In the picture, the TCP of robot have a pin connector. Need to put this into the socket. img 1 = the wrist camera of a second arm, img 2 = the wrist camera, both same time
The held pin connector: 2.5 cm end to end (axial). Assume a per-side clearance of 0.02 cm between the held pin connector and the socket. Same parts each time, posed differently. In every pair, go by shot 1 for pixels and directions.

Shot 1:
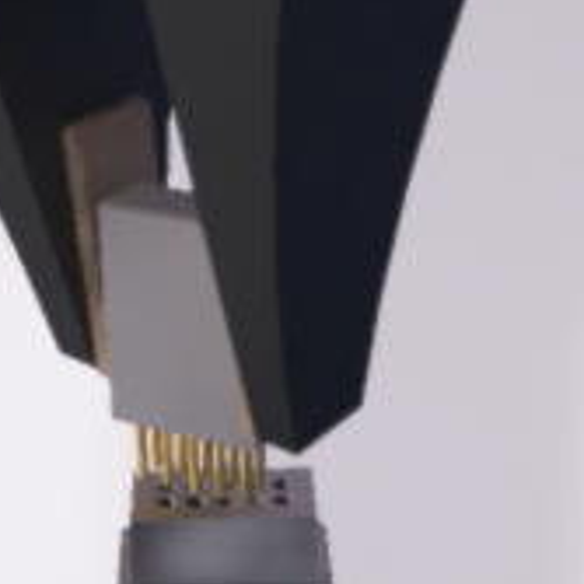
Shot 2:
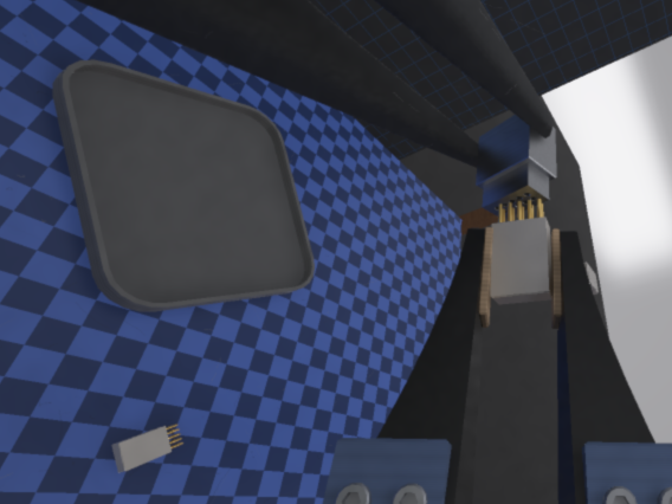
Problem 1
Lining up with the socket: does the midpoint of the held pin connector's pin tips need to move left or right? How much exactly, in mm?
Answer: right, 2 mm
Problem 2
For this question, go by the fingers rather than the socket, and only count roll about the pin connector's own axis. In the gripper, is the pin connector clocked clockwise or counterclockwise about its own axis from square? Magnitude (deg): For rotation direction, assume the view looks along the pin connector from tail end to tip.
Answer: counterclockwise, 14°
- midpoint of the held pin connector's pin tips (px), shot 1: (201, 483)
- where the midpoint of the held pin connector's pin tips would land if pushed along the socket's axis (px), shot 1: (202, 493)

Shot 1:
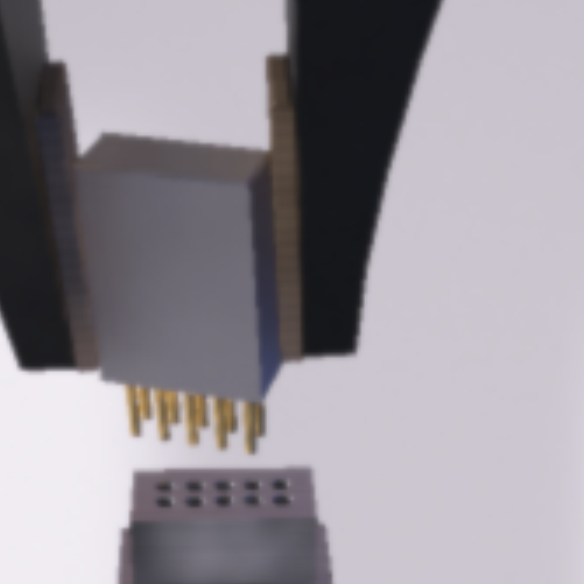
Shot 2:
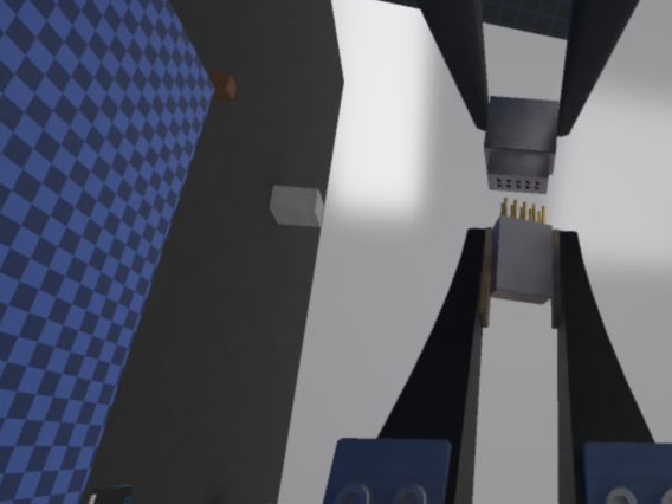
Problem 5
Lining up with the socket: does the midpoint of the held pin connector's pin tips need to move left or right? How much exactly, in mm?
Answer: right, 2 mm
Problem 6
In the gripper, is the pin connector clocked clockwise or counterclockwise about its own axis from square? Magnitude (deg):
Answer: clockwise, 19°
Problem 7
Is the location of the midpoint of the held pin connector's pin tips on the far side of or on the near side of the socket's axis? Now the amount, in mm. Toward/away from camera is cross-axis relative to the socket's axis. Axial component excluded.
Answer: near side, 1 mm
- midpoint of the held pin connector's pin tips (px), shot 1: (198, 434)
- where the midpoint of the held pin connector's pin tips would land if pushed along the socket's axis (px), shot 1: (200, 502)

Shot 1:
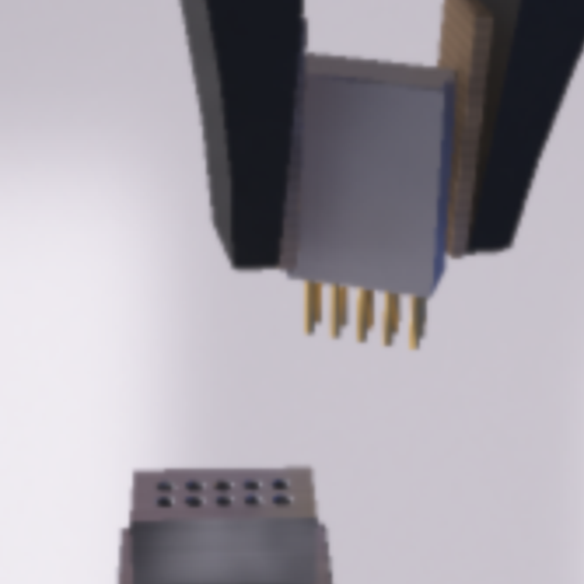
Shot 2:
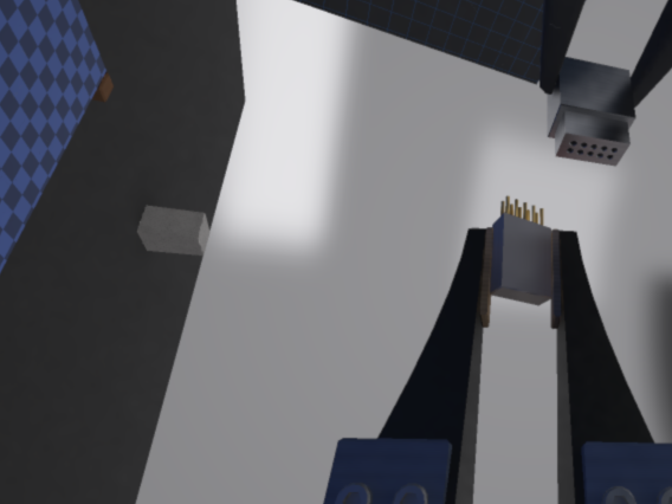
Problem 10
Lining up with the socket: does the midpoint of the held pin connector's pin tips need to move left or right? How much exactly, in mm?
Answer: left, 13 mm
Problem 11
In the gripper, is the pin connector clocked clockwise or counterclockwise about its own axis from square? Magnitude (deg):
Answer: clockwise, 30°
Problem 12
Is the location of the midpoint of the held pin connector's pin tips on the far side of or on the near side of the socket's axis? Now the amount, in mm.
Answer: far side, 17 mm
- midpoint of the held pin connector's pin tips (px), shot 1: (364, 334)
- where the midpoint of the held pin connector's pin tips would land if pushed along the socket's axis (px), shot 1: (362, 405)

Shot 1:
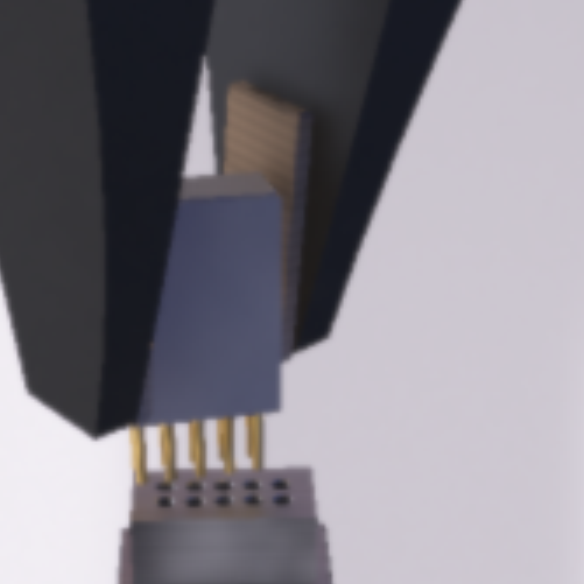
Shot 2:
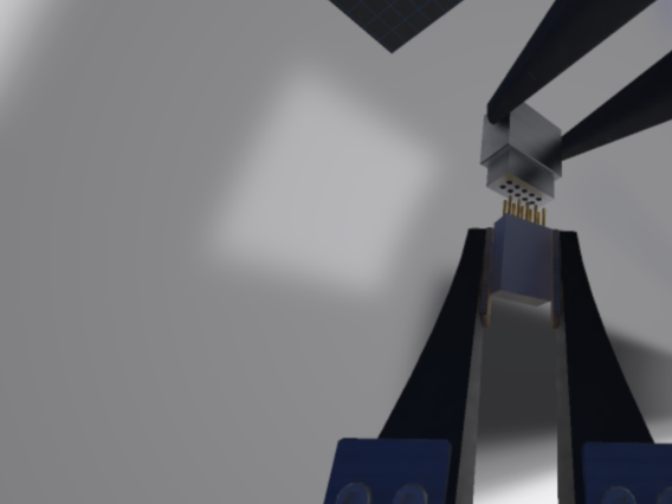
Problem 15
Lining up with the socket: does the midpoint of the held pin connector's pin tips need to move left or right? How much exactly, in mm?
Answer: right, 2 mm
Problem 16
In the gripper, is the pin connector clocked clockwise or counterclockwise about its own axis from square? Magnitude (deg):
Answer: clockwise, 31°
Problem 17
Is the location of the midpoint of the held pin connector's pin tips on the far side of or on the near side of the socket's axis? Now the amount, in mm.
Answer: far side, 1 mm
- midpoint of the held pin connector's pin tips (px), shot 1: (198, 468)
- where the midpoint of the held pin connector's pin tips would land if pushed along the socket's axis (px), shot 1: (198, 488)
